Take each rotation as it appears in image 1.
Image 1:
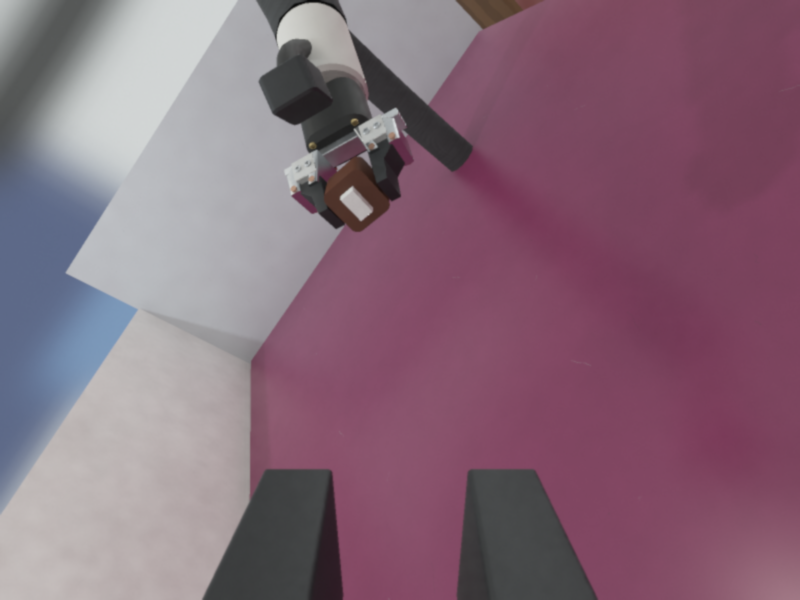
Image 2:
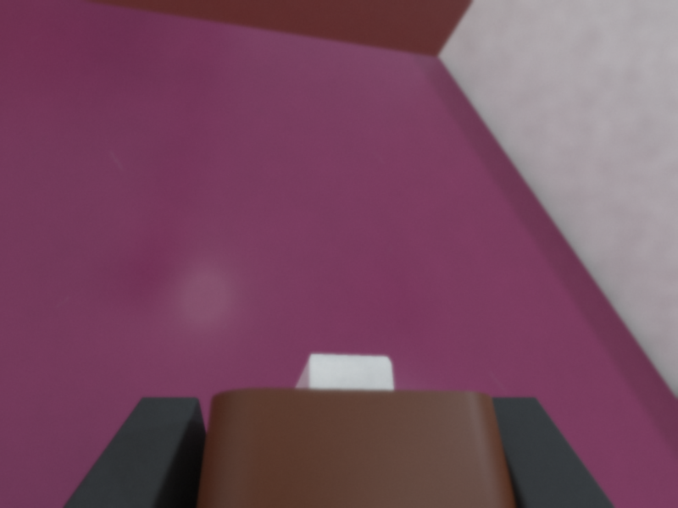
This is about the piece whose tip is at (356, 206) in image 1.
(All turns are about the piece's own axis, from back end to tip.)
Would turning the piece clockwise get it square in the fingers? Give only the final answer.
yes
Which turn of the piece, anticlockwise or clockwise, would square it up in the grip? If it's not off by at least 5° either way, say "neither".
clockwise
